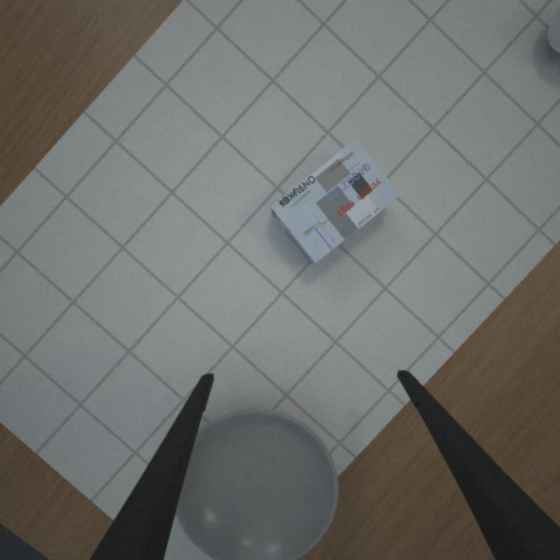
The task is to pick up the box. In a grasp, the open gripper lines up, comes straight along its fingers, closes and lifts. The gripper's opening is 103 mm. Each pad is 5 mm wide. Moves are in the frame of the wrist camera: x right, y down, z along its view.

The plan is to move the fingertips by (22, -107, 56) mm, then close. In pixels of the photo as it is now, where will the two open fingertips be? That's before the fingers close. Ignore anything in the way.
(260, 210) and (395, 208)

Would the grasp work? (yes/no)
yes

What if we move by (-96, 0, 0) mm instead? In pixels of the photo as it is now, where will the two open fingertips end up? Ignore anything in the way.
(43, 376) and (227, 373)

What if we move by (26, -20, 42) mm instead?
(265, 326) and (409, 324)

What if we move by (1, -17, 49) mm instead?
(231, 330) and (370, 328)
